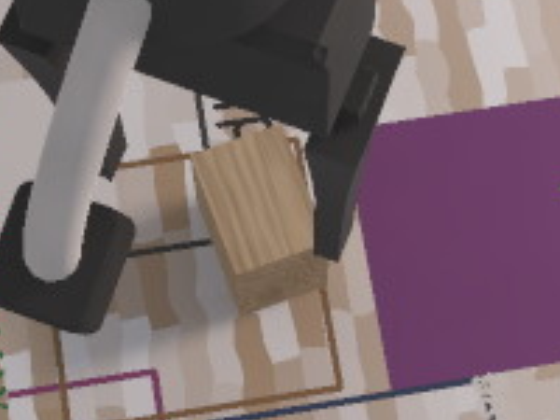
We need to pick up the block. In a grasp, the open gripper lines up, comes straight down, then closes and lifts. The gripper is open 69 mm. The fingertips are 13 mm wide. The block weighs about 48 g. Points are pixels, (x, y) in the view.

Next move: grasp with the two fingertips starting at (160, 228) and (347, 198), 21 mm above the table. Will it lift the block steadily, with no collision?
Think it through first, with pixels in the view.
Way in: clear.
The fingers overlap it by 28 mm from their tips.
Width at the pads: 36 mm
Once gripped, the pads press on it about 10° from head-on.
Weight: about 48 g
Center of mass: (260, 221), 5 mm horizontally from the middle of where it's gripped
The pads can hold that.
Answer: Yes.
